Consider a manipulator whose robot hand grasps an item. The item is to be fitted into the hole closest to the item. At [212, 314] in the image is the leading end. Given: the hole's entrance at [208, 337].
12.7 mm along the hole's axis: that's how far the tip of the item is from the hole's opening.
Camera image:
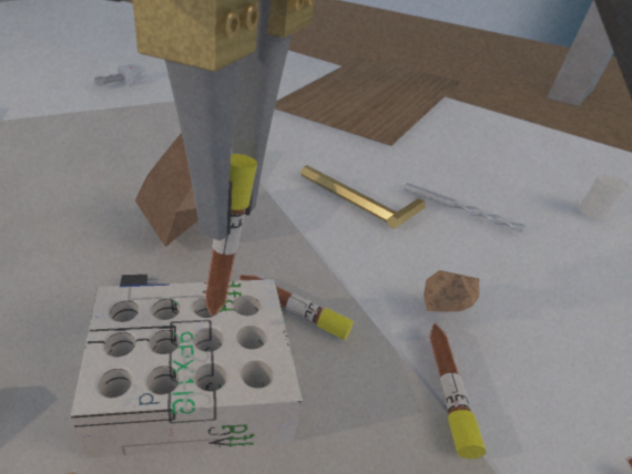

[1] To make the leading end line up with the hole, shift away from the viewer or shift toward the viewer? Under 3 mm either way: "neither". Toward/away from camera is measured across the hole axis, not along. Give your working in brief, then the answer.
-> Leading end at [212, 314], hole at [208, 337]
Gap along the axis ≈ 12.7 mm
Pushed straight in, it lands at [212, 336]
Its miss has a component of 1.5 px away from the viewer
Scale that way ≈ 2.07 px/mm
Offset = 1.5 / 2.07 = 0.7 mm
Answer: neither
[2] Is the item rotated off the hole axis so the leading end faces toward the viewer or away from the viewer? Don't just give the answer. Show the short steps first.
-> If it were straight, the item would be seen about 42° from end-on
It's seen about 48° from end-on
Its tail end leans 48 - 42 = 6° away from the viewer, so its leading end points toward the viewer
Answer: Toward
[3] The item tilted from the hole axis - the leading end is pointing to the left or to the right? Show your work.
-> Leading end at [212, 314]
50 mm back along its center line: [234, 195]
If it were straight, that would be at [213, 202]
The difference has a component of 21.6 px to the right
At about 3.27 px/mm, that's 21.6 / 3.27 = 6.6 mm
Its tail end leans asin(6.6 / 50) = 8° that way, so its leading end points to the left
Answer: Left
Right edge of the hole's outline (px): [223, 337]
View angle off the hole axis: 39°
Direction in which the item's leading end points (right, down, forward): [-0.16, 0.83, 0.53]
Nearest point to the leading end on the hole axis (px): [208, 315]
